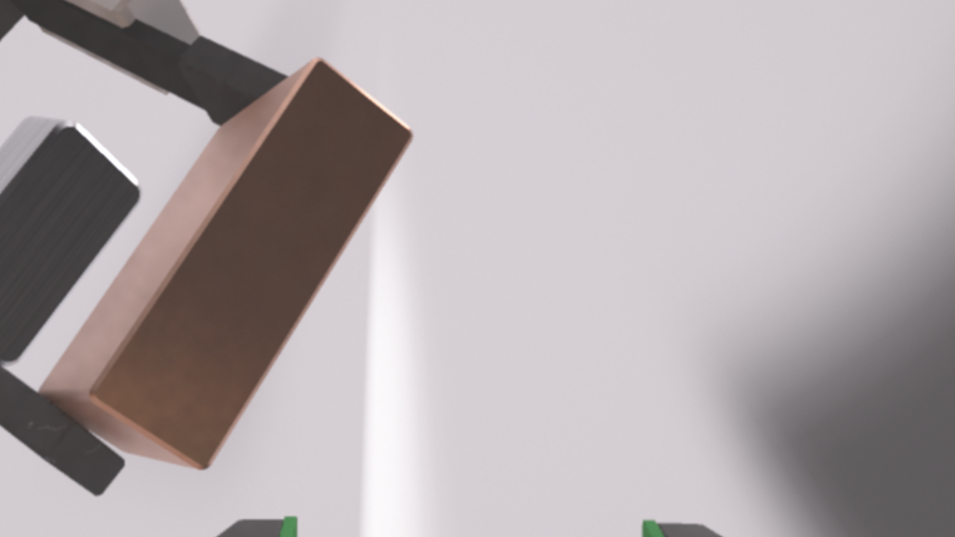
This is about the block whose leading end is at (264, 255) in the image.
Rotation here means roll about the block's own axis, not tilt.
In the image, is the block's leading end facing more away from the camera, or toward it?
Toward
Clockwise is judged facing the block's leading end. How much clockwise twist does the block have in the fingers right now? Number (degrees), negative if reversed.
-4.9
